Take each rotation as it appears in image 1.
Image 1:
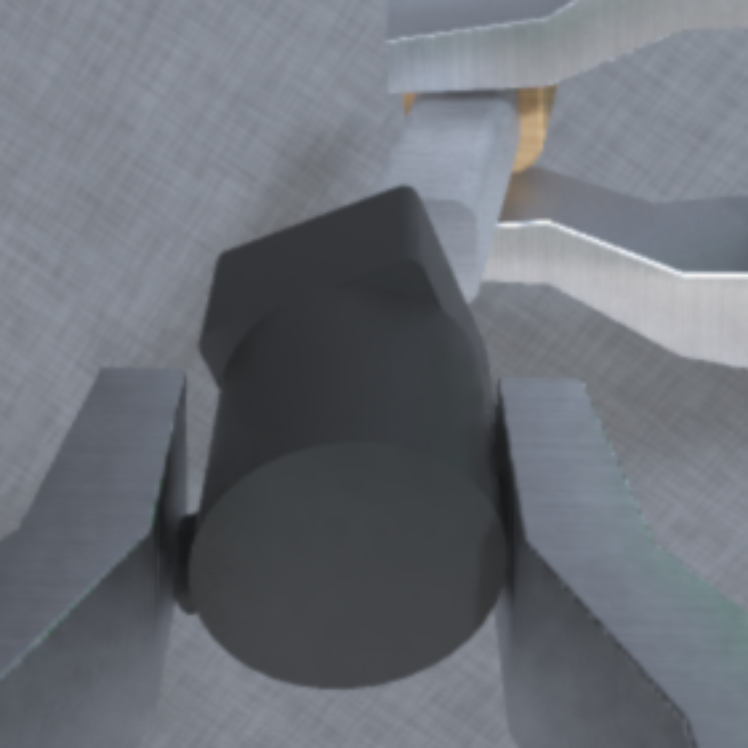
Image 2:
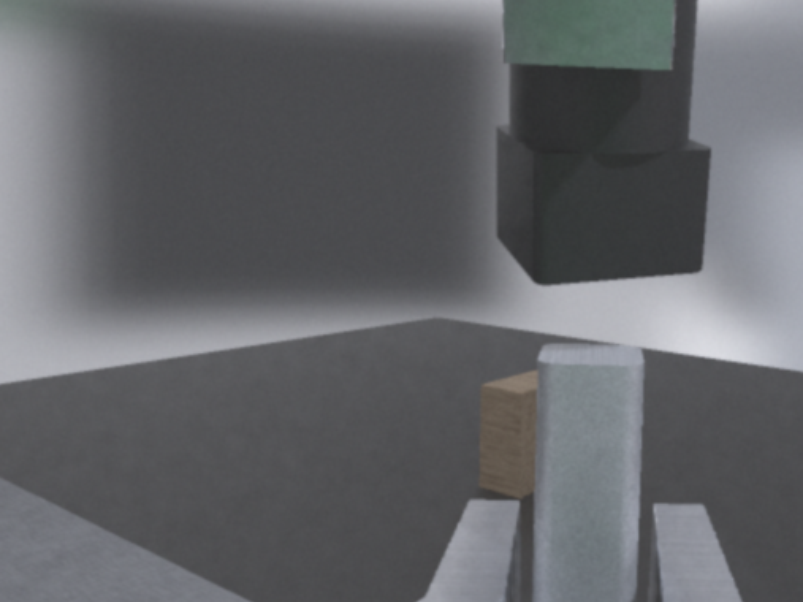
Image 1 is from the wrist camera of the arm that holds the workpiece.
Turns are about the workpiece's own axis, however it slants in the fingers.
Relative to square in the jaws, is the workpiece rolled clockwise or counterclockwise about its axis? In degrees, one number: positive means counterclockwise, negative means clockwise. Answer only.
24
